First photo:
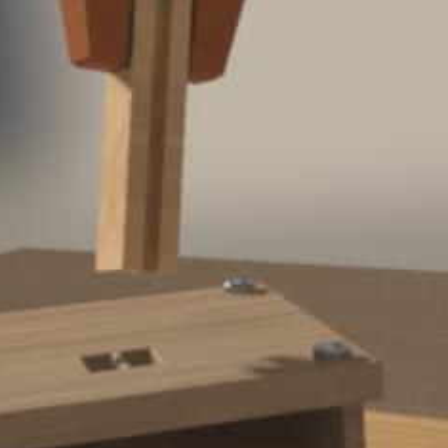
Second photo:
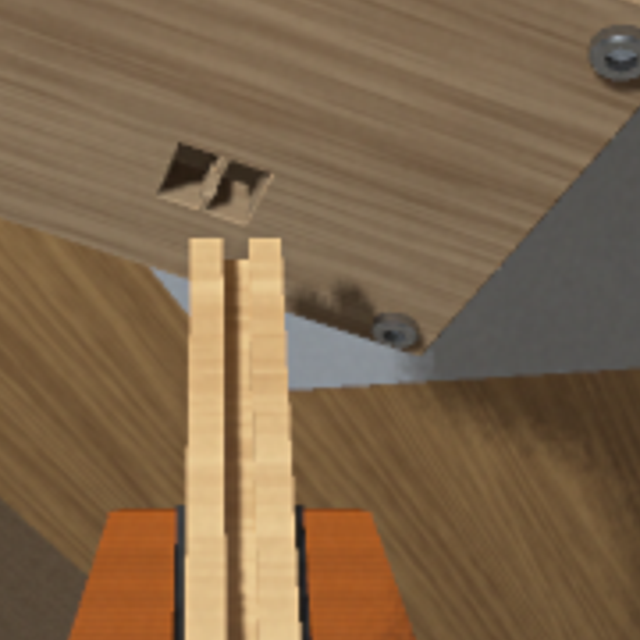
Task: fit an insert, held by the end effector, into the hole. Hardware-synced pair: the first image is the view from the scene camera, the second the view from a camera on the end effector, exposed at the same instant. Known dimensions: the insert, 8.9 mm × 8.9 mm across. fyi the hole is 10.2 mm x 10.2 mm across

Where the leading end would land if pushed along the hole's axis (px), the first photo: [142, 350]
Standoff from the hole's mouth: 11.9 mm
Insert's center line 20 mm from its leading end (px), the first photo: [143, 137]
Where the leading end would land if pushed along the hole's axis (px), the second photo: [257, 176]
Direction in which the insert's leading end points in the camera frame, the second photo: [0.00, -0.70, 0.71]
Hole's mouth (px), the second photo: [213, 185]
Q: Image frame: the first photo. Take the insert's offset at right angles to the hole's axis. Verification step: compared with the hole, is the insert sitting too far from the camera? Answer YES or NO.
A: YES
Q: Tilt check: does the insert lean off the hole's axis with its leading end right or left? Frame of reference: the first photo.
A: Left
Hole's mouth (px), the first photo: [121, 359]
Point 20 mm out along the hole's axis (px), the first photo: [110, 223]
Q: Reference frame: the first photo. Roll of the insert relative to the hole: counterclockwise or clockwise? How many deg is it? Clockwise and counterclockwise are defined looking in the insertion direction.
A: 16 degrees counterclockwise
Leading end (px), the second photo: [235, 267]
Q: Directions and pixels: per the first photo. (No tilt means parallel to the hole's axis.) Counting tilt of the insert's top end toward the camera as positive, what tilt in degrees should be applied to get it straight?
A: 12°
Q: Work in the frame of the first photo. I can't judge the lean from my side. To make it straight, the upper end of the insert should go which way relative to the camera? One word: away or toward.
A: toward
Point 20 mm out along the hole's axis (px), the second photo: [172, 340]
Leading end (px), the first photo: [136, 271]
